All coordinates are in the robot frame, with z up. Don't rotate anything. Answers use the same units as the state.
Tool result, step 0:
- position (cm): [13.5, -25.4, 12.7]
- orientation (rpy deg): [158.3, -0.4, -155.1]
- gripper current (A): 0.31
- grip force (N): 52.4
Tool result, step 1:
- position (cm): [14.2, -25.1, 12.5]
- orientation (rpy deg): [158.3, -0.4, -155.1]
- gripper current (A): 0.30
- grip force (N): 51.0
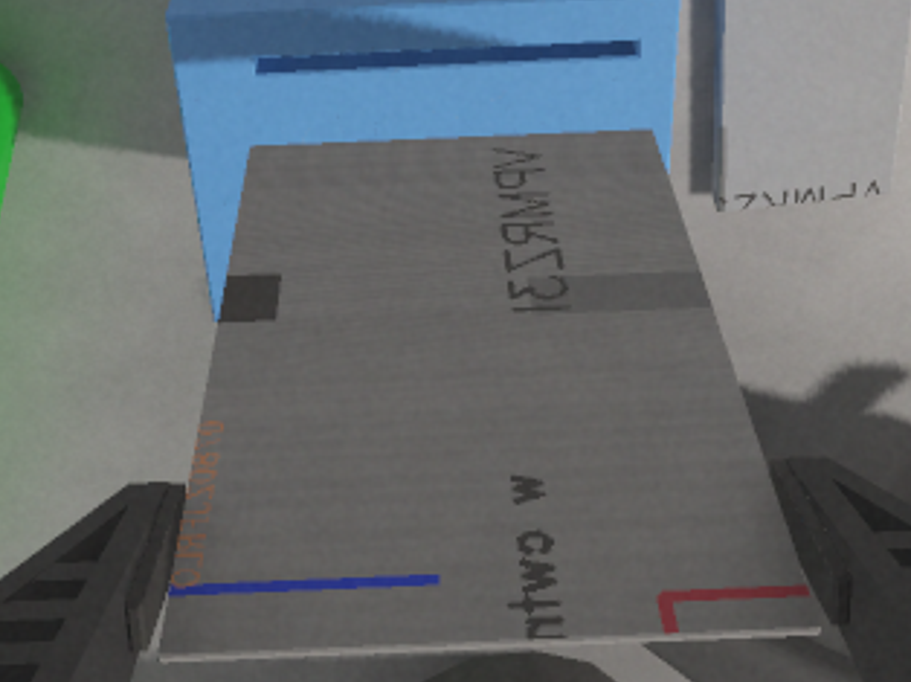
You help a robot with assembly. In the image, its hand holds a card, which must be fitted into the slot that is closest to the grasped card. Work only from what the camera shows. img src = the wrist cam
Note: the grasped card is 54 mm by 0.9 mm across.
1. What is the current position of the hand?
[14.2, -25.1, 12.5]
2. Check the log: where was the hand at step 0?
[13.5, -25.4, 12.7]
